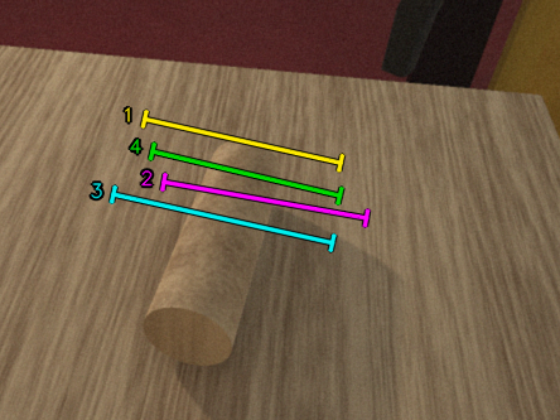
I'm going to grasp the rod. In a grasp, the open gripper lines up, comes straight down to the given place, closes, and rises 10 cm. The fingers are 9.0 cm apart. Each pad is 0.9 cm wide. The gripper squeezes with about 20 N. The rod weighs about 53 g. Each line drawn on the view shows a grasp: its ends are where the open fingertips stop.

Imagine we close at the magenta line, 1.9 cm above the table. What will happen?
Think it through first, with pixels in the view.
Open fingertips: (163, 182) and (366, 218)
Way in: clear.
The fingers overlap it by 1.4 cm from their tips.
Width at the pads: 3.3 cm
Once gripped, the pads press on it about 10° from head-on.
Weight: about 53 g
Center of mass: (220, 242), 2.8 cm horizontally from the middle of where it's gripped
The pads can hold that.
Answer: It's held firmly, and lifts cleanly.
